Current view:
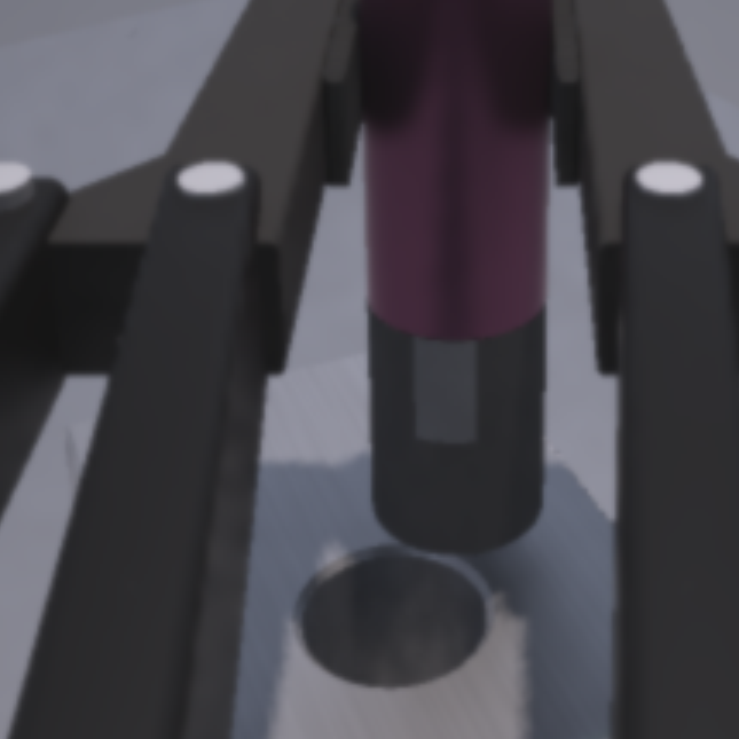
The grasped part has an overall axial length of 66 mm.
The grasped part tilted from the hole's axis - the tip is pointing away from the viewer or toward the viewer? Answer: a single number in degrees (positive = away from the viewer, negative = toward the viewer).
-1
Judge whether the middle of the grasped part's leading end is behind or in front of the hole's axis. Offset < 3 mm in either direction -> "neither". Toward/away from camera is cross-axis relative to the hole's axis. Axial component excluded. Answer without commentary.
behind
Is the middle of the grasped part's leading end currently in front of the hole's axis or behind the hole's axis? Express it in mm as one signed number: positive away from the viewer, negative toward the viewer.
+10
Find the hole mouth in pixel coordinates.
(394, 612)
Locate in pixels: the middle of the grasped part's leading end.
(457, 501)
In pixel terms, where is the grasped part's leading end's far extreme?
(455, 449)
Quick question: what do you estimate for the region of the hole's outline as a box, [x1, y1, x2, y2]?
[301, 549, 486, 681]
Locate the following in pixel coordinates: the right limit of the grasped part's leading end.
(543, 498)
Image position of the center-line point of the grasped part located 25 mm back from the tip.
(457, 296)
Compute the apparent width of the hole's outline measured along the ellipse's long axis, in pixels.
186
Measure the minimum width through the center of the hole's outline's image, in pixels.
131
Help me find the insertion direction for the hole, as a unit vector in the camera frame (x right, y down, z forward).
[0.00, 0.93, 0.36]
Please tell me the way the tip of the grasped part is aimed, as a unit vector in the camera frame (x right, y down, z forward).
[-0.01, 0.94, 0.35]
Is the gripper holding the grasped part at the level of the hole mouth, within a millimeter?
no
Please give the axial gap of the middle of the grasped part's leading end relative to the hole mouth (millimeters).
6
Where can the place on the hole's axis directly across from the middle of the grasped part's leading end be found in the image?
(393, 565)
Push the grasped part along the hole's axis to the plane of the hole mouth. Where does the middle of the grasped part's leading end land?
(458, 545)
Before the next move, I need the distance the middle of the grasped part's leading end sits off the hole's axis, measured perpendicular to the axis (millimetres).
12
